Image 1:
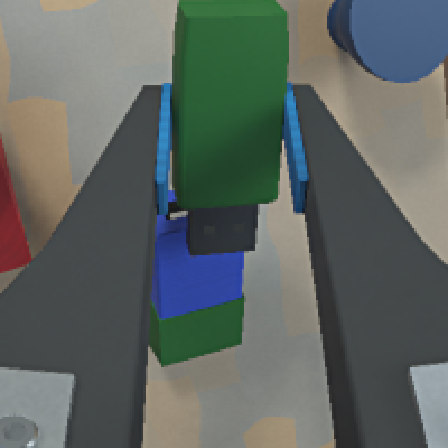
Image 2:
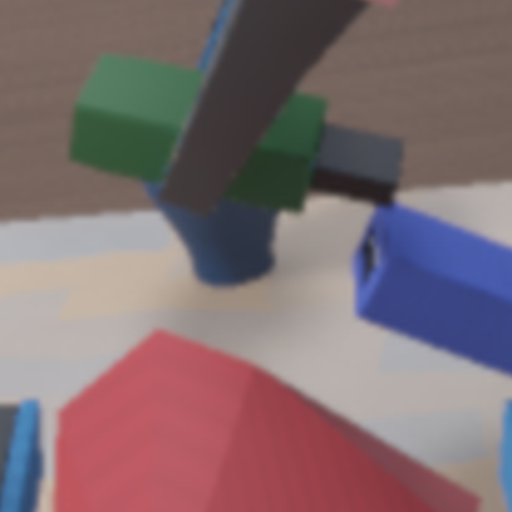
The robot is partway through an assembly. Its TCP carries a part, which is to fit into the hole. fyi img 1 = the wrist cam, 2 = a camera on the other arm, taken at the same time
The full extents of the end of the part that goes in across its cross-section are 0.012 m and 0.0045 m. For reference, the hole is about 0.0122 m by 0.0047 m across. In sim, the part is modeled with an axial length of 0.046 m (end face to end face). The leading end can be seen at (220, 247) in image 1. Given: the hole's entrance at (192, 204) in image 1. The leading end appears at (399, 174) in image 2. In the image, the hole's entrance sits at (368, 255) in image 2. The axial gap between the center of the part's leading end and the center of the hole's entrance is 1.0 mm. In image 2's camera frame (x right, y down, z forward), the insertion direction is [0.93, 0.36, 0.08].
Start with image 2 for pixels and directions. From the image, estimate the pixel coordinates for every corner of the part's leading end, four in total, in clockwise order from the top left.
(405, 138), (399, 184), (392, 211), (399, 164)

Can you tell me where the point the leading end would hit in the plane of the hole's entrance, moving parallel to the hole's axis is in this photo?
(405, 176)

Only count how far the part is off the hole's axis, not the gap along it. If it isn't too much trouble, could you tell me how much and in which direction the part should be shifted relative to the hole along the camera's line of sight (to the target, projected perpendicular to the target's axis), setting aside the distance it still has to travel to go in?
4.6 mm away from the camera

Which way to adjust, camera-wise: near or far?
Far.

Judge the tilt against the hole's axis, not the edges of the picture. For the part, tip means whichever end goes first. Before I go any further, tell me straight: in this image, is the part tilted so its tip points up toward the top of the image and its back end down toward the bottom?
Yes

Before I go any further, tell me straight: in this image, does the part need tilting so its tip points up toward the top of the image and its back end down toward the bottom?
No

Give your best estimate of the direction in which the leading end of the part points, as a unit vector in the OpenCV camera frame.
[0.97, 0.21, -0.09]

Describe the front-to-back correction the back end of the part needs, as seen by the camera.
Leaning toward the camera

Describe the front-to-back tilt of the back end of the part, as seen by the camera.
Leaning away from the camera

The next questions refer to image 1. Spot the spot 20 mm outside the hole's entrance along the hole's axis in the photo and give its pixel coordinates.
(192, 127)

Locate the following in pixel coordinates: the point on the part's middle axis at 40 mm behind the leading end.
(230, 42)

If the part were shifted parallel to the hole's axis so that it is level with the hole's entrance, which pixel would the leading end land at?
(220, 250)

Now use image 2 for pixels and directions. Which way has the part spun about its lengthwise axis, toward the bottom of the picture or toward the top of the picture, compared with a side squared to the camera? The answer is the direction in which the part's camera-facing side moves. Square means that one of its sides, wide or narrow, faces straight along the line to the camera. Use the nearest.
down

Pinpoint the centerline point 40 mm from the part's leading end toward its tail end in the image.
(125, 114)

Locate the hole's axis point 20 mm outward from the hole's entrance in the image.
(239, 205)

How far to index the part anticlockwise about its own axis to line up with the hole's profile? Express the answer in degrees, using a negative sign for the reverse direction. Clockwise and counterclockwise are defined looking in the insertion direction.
10.3

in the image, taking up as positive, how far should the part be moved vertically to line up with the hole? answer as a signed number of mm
-12.3 mm

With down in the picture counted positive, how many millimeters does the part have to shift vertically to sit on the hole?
12.3 mm

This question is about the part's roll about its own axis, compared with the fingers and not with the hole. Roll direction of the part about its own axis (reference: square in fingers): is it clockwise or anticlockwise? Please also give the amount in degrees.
anticlockwise, 10.1 deg
